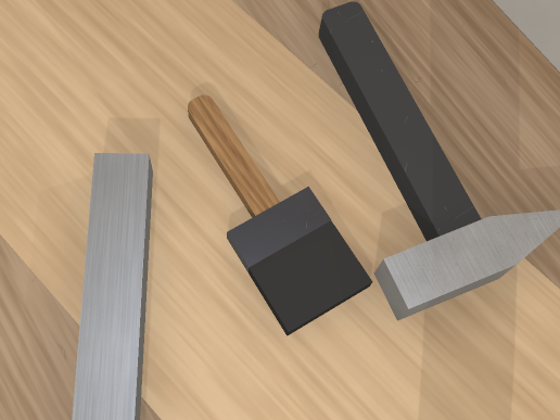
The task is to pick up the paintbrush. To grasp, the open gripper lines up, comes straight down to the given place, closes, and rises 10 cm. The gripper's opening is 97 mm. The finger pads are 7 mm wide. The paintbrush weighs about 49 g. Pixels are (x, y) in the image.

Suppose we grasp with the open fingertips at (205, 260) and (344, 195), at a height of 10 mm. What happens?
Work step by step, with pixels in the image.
Way in: clear.
The fingers overlap it by 3 mm from their tips.
Width at the pads: 59 mm
Once gripped, the pads press on it about 5° from head-on.
Weight: about 49 g
Center of mass: (274, 223), 4 mm horizontally from the middle of where it's gripped
The pads can hold that.
Answer: It's held firmly, and lifts cleanly.
